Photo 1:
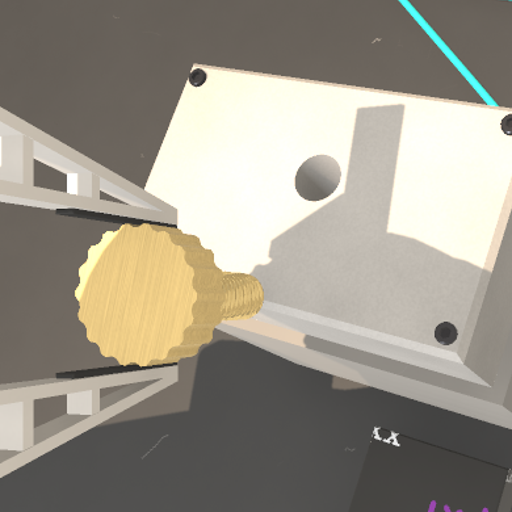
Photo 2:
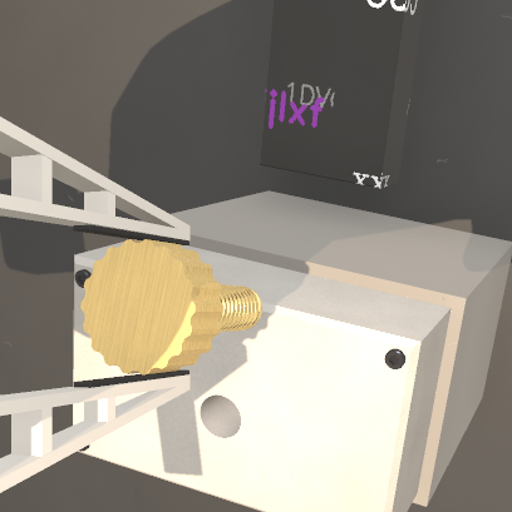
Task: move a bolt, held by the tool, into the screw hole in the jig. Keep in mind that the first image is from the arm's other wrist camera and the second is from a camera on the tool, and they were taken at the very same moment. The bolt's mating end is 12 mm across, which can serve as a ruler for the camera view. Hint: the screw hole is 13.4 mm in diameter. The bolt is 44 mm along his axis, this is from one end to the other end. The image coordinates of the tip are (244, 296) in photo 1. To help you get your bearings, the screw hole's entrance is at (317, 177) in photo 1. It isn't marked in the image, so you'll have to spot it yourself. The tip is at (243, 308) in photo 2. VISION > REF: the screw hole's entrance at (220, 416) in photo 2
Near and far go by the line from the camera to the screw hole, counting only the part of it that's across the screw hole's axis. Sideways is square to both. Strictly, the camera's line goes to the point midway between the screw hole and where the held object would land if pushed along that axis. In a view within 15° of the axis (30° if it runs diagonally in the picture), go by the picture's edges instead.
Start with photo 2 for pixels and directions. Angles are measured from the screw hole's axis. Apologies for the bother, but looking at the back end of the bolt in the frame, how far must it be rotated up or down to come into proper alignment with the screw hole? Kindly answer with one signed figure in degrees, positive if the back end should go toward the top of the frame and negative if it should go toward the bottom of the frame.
-13°
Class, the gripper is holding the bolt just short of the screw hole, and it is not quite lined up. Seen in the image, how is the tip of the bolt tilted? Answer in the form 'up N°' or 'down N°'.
down 13°
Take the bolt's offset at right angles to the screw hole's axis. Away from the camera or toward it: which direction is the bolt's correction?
Away from the camera.
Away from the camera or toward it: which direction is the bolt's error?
Toward the camera.
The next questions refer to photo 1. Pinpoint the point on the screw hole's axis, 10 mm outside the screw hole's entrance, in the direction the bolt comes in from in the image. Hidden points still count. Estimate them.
(301, 161)
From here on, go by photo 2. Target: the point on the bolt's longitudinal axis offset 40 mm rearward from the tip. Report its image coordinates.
(148, 307)
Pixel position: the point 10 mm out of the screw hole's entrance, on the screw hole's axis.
(201, 430)
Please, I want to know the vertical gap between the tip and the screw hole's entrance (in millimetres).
3.9 mm
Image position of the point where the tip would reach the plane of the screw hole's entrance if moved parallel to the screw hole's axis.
(250, 304)
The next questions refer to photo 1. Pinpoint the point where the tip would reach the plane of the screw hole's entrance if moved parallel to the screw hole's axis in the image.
(251, 300)
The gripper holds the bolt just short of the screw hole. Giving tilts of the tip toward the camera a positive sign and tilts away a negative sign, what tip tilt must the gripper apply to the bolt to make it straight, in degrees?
+9°
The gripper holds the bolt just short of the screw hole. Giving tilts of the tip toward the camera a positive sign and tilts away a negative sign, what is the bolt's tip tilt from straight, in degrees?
-9°
